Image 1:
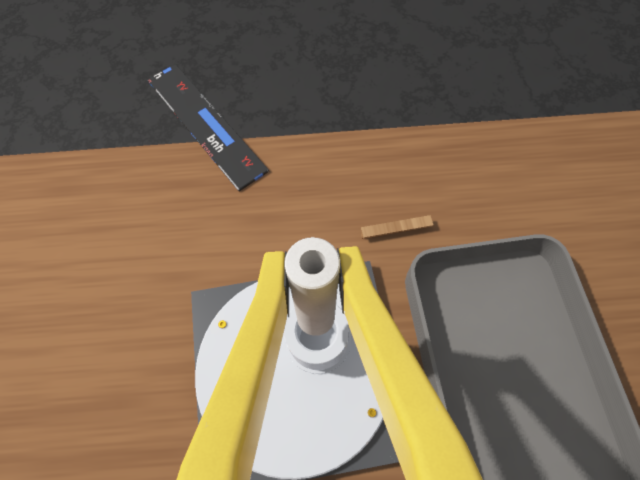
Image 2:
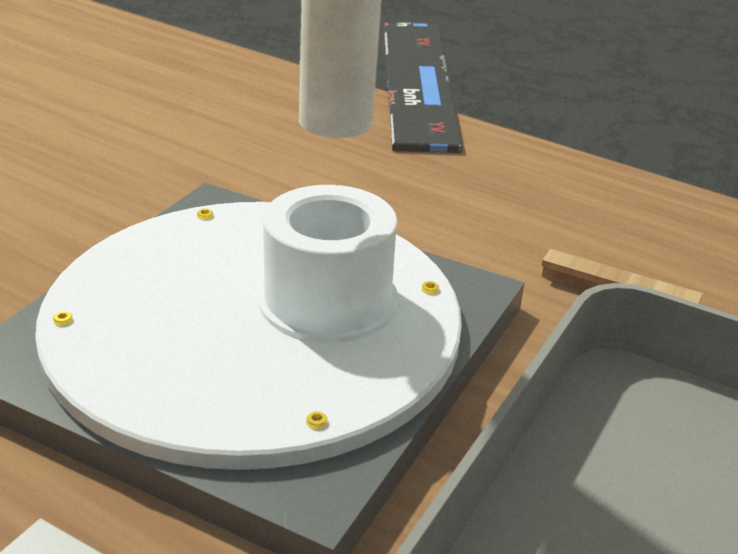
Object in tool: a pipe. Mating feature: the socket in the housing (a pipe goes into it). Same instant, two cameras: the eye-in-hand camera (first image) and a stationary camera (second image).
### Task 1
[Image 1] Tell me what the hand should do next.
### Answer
It's lined up and straight, so slide it straight in.
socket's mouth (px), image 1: (316, 329)
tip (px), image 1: (316, 316)
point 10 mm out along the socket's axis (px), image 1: (315, 326)
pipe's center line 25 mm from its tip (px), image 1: (315, 303)
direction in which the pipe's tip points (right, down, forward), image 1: [0.01, 0.41, 0.91]
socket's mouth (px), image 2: (330, 216)
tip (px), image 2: (335, 121)
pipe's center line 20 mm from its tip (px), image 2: (339, 51)
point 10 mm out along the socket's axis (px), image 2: (330, 186)
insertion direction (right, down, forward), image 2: [-0.04, 0.83, 0.56]
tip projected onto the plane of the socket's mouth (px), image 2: (333, 217)
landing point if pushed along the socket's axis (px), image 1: (317, 329)
